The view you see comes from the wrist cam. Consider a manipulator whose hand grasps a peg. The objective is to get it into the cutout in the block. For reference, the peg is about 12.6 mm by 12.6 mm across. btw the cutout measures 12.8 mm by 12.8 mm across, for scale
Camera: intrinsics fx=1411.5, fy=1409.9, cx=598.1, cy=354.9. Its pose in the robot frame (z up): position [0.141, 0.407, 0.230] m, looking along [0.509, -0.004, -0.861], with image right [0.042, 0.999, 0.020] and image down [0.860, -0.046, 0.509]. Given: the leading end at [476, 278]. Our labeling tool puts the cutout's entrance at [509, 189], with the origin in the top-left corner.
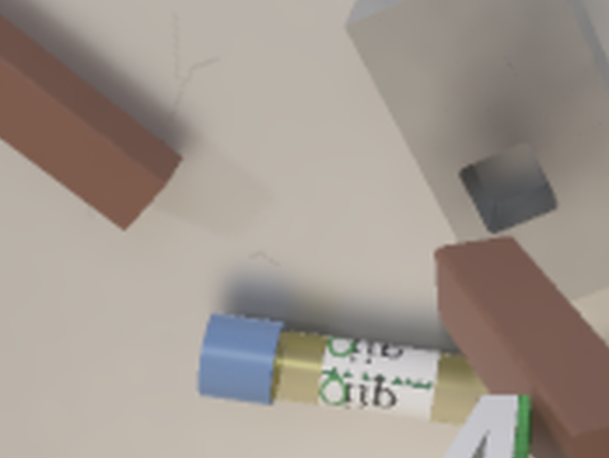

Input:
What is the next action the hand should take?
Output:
Swing the peg's rear end 20° to the left and 5° away from the viewer, pivoting on its leading end. Turn it 23° anticlockwise, as seen from its rear end. Move the peg 3.6 mm to the right and 5.3 mm toward the viewer. Then push it straight in.
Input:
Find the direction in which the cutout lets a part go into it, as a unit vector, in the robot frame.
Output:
[0.00, 0.00, -1.00]
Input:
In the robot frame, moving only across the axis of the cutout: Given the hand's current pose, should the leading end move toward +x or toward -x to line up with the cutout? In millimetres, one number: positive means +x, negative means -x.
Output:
-4.6
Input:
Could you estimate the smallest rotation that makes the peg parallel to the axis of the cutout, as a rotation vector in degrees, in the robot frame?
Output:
[21, 1, 0]
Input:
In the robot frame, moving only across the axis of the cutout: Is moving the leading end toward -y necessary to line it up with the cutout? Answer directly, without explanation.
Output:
No
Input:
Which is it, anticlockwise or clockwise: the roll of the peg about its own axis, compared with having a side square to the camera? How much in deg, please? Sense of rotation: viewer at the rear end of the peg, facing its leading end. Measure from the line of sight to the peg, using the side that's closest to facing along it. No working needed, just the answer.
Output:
31° clockwise
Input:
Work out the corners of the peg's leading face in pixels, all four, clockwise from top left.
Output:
[433, 247], [514, 234], [517, 308], [439, 323]
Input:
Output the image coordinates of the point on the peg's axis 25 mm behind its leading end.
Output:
[532, 351]
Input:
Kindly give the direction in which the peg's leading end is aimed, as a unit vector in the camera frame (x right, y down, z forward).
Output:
[-0.37, -0.44, 0.82]
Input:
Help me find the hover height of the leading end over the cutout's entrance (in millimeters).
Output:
22.2
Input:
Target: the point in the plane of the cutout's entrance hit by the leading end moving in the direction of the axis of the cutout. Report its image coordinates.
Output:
[484, 216]
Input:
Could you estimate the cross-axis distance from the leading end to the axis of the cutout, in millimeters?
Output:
6.4
